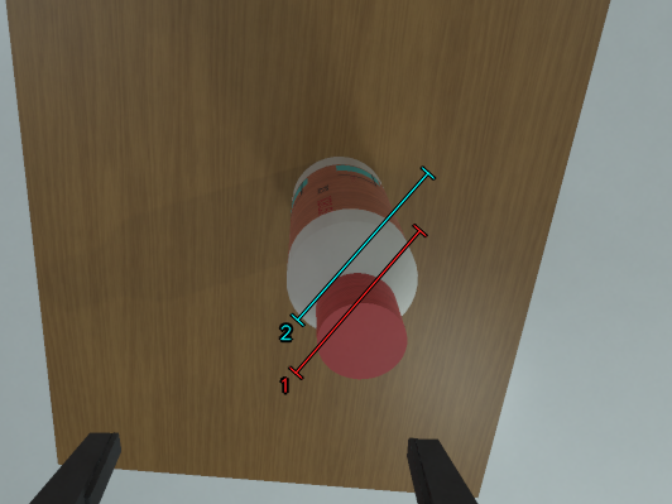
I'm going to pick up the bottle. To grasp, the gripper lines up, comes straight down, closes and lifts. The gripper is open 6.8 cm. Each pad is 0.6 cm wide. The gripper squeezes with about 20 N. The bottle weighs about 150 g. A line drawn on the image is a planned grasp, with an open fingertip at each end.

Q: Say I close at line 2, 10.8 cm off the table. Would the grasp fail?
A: Yes.
